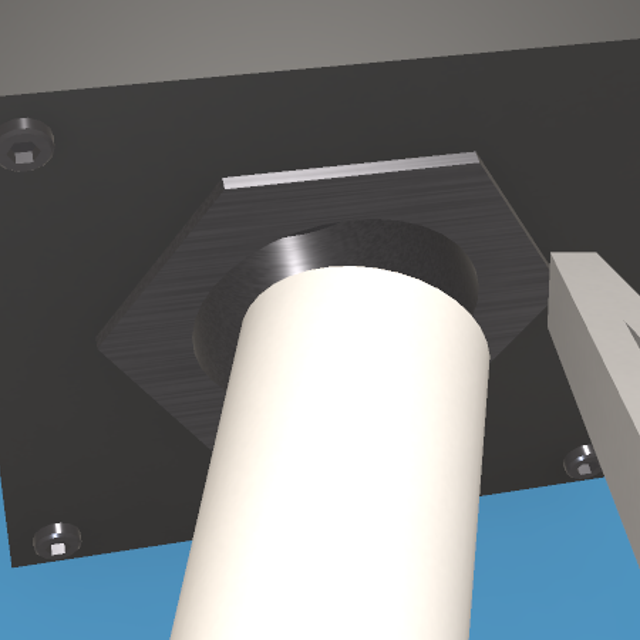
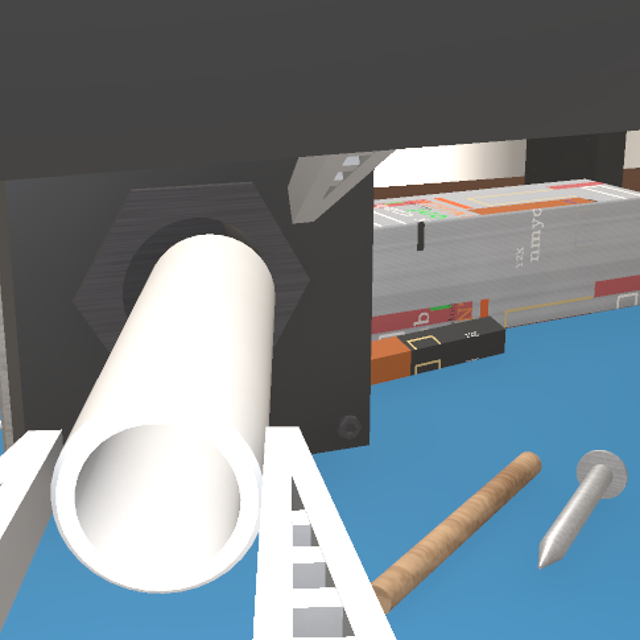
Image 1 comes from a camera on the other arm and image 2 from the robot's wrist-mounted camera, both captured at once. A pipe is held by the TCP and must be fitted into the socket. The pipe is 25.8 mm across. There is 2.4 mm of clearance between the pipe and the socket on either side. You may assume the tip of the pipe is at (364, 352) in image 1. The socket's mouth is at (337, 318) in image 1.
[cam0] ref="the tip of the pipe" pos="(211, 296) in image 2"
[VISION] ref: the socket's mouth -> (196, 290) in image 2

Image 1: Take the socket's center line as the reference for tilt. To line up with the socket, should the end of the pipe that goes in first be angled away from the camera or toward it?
toward
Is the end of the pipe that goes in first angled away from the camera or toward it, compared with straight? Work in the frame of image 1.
away
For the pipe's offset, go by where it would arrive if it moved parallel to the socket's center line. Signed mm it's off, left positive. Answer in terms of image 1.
-1.7 mm
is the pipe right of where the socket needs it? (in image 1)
yes
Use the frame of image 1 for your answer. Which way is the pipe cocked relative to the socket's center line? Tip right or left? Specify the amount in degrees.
Right, 18.8 degrees
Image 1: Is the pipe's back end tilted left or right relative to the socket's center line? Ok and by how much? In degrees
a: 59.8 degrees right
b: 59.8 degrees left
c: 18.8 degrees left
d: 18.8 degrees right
c
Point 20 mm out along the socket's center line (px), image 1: (381, 481)
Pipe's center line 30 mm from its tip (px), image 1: (324, 614)
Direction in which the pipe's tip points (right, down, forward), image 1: [0.12, -0.65, 0.75]
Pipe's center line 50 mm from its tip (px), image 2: (190, 377)
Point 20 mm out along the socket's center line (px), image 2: (224, 317)
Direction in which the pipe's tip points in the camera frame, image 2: [-0.05, -0.27, 0.96]
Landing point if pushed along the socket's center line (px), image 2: (205, 290)
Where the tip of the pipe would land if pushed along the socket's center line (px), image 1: (354, 317)
